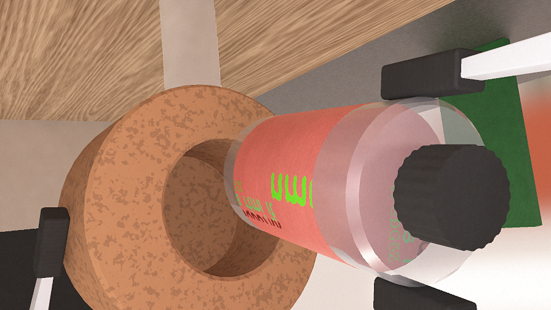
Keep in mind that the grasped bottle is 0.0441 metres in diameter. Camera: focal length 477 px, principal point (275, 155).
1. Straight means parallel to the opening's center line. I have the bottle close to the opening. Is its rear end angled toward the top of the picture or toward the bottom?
Bottom
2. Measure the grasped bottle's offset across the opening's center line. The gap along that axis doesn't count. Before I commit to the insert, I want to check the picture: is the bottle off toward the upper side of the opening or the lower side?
It's off toward the upper side in the picture.
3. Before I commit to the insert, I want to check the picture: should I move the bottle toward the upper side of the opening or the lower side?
Move it toward the lower side in the picture.
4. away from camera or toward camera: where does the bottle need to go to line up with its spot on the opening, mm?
toward camera, 16 mm
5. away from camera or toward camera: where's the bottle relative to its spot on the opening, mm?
away from camera, 16 mm
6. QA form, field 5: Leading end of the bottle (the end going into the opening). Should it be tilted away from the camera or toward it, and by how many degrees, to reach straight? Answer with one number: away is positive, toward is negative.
-12°
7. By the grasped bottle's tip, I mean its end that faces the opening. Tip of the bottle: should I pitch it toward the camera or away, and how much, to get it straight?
Toward, 12°
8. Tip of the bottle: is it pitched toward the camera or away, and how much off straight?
Away, 12°
